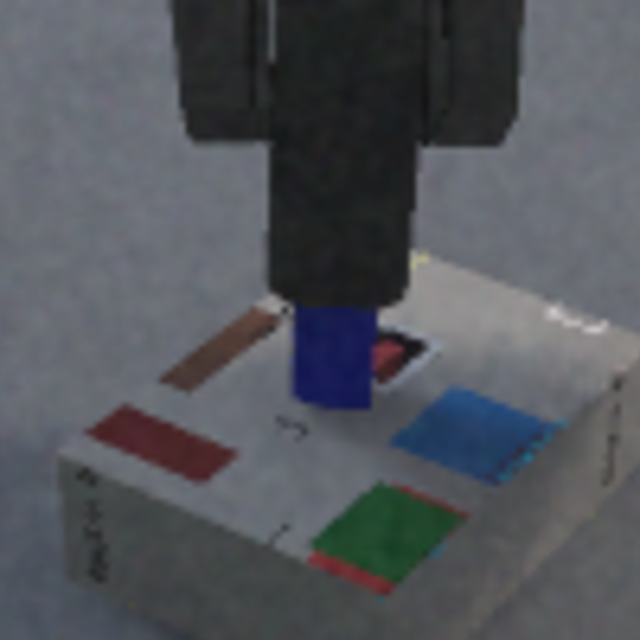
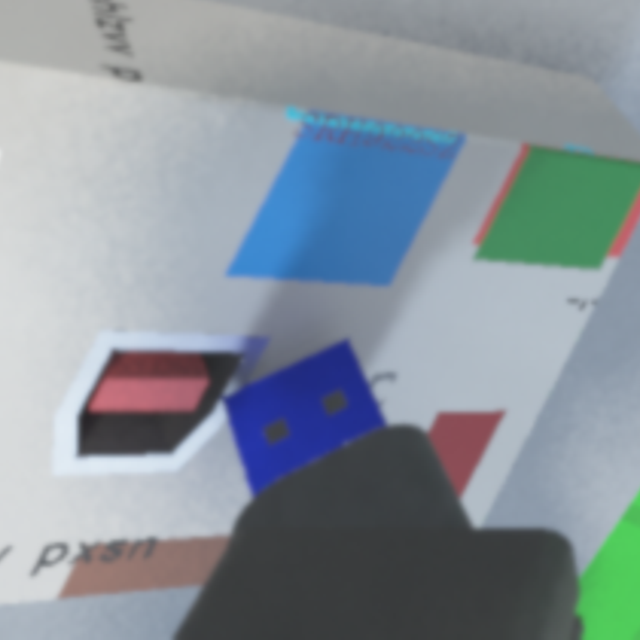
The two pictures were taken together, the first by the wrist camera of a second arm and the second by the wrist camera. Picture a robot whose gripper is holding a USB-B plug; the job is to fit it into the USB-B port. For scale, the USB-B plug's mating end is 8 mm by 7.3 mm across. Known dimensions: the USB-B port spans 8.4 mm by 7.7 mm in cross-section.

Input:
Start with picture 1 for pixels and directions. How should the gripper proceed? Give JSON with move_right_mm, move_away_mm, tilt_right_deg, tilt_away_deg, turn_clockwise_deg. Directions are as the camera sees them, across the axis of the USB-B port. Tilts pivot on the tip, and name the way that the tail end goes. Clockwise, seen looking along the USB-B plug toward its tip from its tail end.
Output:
{"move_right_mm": 4.3, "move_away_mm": 7.7, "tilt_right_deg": -3, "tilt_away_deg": 0, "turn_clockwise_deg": 36}
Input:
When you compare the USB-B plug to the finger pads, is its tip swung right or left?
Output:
Left
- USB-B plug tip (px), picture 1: (329, 385)
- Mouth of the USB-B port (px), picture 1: (375, 351)
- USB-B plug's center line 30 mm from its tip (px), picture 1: (347, 94)
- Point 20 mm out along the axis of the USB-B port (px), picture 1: (377, 167)
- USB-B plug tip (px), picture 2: (296, 405)
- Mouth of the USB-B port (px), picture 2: (152, 402)
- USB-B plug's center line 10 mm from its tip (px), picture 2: (334, 503)
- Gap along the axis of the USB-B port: 1 mm
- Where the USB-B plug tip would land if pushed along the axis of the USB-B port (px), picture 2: (291, 393)
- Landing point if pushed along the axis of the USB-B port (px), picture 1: (329, 396)
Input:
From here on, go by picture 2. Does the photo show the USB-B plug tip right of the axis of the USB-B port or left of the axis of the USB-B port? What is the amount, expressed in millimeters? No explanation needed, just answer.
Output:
Right, 7 mm
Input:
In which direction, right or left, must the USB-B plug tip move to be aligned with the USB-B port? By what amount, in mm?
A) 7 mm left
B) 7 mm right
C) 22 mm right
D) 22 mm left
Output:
A
